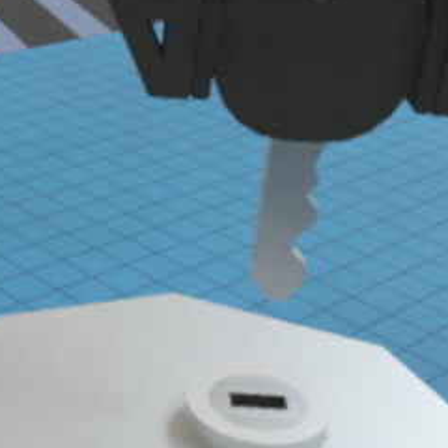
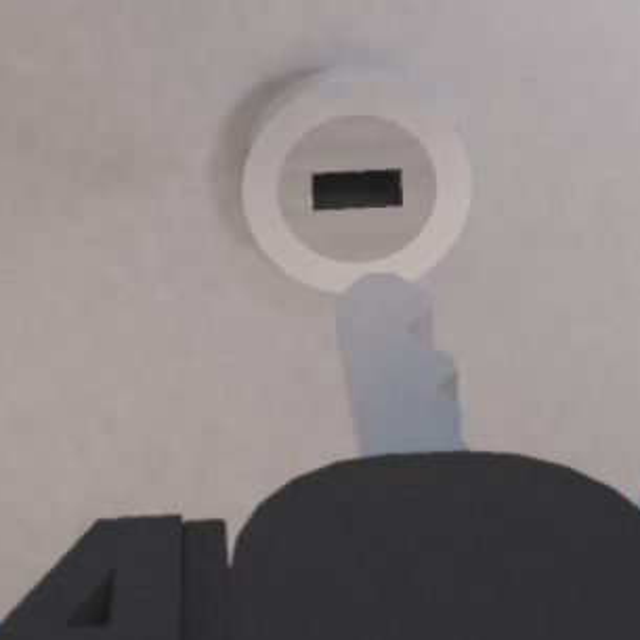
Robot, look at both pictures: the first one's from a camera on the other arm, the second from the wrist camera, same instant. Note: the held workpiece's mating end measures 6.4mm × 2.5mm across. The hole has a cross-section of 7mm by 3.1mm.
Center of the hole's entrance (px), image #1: (258,401)
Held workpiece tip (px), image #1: (274,295)
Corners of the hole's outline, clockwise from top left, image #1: (229,392), (284,396), (288,410), (231,406)
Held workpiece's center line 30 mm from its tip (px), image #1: (315,40)
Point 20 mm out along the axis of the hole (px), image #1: (282,256)
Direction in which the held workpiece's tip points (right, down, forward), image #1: [-0.06, 0.87, 0.50]
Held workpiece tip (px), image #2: (379,290)
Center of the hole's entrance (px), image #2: (357,189)
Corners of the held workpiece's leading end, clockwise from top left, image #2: (364,273), (393,272), (394,306), (365,308)
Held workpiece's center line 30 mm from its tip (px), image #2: (462,632)
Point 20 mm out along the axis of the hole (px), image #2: (392,329)
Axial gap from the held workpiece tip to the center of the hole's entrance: 14.9 mm
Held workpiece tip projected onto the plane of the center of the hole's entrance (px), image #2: (355,190)
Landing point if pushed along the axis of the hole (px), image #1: (257,401)

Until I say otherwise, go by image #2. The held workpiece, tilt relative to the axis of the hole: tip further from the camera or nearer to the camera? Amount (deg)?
0 degrees

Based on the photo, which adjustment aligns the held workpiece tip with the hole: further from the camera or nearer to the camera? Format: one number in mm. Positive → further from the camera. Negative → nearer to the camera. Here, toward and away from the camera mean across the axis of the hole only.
-0.1

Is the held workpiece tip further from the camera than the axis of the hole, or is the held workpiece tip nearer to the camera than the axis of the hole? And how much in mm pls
Further, 0.1 mm

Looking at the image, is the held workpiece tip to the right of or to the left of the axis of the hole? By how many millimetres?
Left, 0.2 mm

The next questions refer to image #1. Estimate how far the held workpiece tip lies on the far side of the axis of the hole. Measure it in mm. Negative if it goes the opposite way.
-0.1
